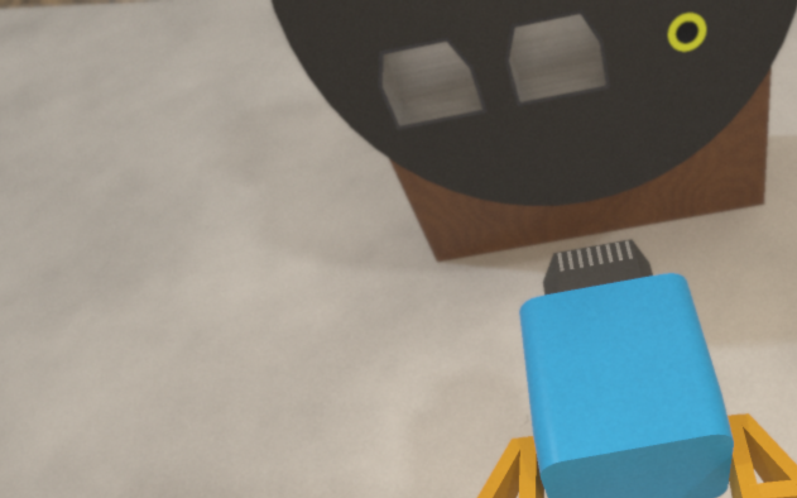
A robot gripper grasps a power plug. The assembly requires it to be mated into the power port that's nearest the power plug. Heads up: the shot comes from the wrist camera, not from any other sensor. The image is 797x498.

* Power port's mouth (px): (555, 58)
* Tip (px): (596, 277)
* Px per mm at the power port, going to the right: 5.4

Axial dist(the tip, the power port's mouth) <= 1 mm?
No
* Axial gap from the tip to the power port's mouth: 51 mm
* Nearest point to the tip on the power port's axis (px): (572, 247)
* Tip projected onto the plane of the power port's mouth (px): (575, 89)
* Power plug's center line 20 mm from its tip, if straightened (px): (609, 385)

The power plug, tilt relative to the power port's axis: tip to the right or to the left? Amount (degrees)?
4° left

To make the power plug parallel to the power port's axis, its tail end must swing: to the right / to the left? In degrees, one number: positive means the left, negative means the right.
4

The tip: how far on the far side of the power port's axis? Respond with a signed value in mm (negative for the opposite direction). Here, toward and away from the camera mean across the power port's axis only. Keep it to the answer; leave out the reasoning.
6

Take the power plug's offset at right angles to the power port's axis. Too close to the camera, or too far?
Too far.

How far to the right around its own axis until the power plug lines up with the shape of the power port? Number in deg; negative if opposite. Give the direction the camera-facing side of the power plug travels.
-3

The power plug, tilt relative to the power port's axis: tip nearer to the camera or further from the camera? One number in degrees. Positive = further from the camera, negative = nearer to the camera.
-1
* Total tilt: 4°
